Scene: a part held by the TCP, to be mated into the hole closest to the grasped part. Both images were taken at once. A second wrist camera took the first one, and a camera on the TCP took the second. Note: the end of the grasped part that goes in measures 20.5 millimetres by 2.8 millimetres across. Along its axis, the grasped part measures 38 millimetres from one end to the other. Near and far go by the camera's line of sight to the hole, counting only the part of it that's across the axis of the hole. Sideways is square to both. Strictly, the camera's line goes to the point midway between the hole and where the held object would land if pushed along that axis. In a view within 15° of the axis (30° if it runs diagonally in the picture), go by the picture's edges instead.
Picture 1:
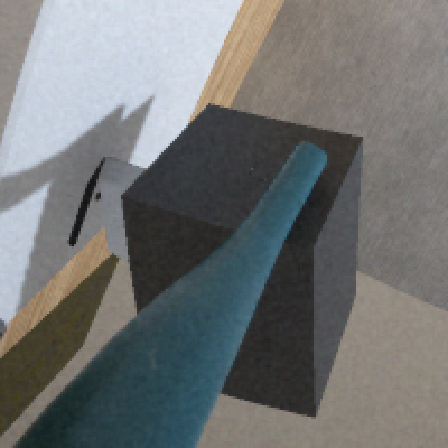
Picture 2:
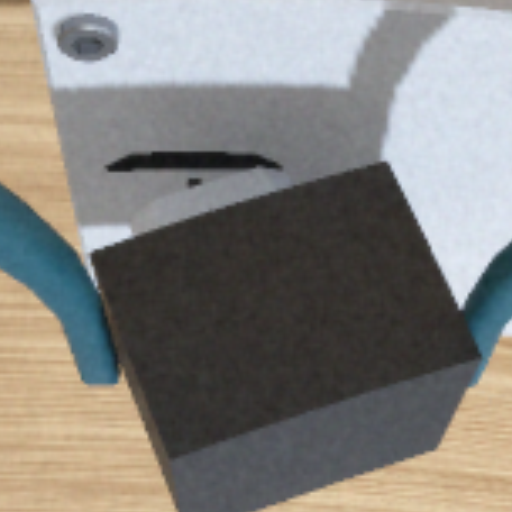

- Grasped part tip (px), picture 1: [107, 212]
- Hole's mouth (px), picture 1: [83, 208]
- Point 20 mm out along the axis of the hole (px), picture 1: [191, 279]
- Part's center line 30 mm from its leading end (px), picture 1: [287, 265]
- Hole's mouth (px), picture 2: [194, 161]
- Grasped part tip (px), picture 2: [206, 188]
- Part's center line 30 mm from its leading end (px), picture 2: [295, 394]
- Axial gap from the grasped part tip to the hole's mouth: 3.6 mm
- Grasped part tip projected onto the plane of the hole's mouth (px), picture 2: [207, 165]
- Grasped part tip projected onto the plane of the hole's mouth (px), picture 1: [88, 199]
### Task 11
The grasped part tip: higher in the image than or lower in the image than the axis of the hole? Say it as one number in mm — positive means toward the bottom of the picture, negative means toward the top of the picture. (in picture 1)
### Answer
-1.7
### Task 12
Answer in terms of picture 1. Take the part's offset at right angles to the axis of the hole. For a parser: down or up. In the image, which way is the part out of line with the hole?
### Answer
up
